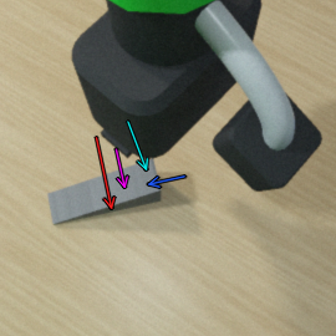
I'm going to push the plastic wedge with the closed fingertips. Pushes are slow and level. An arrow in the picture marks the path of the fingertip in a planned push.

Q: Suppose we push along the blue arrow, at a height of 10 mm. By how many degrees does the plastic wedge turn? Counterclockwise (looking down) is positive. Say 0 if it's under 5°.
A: 0
